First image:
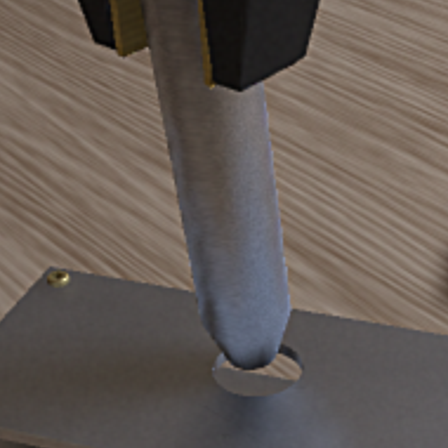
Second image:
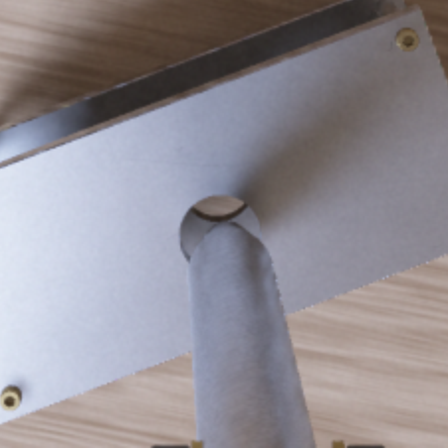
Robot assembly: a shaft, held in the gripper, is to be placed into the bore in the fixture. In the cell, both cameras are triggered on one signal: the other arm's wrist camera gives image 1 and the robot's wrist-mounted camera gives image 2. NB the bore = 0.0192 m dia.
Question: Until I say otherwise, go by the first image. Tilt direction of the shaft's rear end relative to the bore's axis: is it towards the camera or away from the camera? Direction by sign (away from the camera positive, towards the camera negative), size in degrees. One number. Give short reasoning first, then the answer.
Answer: If it were straight, the shaft would be seen about 52° from end-on
It's seen about 52° from end-on
Its rear end leans 52 - 52 = 0°
Final answer: 0
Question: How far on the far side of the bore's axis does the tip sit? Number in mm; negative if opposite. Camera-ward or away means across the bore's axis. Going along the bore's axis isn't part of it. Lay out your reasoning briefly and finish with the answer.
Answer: The first image: tip at (252,354), bore at (257,367)
The second image: tip at (226,244), bore at (220,236)
Let g be the gap along the axis, d the offset away from the first image's camera, and s the offset to the right in the first image
s ≈ -1.0 mm
In the first image it looks 2.9 mm out along the axis: 0.78 g + 0.62 d = 2.9
In the second image it looks 1.3 mm across the axis (right is positive): 0.64 d - 0.77 s = 1.3
Solving: g = 3.1 mm, d = 0.8 mm
Final answer: +0.8
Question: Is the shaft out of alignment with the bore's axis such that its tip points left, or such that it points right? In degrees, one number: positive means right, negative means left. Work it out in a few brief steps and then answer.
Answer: Tip at (252,354)
50 mm back along its center line: (219,142)
If it were straight, that would be at (238,138)
The difference has a component of 19.3 px left
At about 5.48 px/mm, that's 19.3 / 5.48 = 3.5 mm
Its rear end leans asin(3.5 / 50) = 4° that way, so its tip points right
Final answer: +4
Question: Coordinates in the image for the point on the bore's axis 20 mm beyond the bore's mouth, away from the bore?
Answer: (252,290)
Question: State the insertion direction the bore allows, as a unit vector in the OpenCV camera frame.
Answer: [0.02, 0.78, 0.63]
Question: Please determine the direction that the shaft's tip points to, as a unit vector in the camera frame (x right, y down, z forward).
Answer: [0.09, 0.76, 0.64]
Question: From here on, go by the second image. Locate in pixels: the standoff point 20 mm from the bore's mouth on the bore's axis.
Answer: (223,296)
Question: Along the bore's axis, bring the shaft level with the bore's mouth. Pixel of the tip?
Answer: (225,236)
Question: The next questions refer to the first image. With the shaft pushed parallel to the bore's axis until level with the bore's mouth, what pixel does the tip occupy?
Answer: (253,365)
